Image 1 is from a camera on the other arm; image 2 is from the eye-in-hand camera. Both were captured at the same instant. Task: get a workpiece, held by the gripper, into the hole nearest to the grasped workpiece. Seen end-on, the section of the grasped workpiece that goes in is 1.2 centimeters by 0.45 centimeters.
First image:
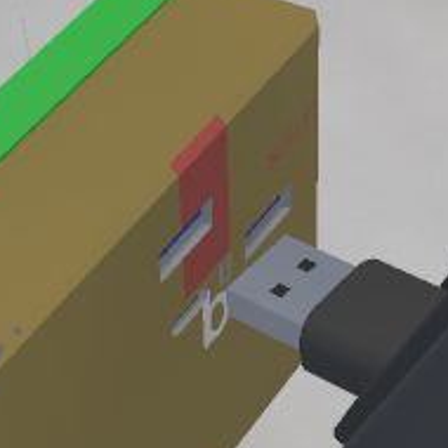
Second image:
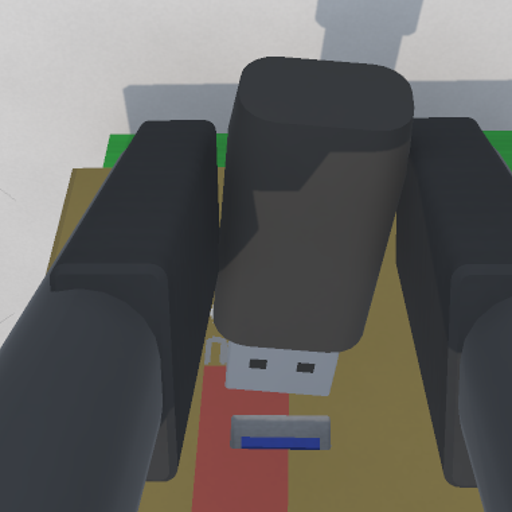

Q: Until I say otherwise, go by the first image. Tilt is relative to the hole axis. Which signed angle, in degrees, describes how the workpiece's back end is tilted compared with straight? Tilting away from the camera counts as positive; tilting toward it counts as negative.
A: -6°
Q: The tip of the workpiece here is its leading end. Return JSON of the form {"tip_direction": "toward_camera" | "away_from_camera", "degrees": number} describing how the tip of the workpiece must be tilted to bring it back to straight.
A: {"tip_direction": "toward_camera", "degrees": 6}
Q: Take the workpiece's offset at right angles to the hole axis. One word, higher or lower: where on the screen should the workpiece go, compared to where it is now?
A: higher
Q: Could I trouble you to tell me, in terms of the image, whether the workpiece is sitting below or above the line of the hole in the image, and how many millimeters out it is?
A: Below, 0.8 mm
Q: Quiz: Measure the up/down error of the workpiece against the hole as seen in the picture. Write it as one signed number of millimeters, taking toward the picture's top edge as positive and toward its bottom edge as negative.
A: -0.8 mm
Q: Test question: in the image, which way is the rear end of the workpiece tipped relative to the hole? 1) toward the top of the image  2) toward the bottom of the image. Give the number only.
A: 2
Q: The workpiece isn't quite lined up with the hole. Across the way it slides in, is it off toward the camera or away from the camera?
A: away
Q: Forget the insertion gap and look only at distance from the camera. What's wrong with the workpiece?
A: Too far from the camera.
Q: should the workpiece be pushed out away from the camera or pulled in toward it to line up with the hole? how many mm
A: pulled in toward the camera, 1.1 mm
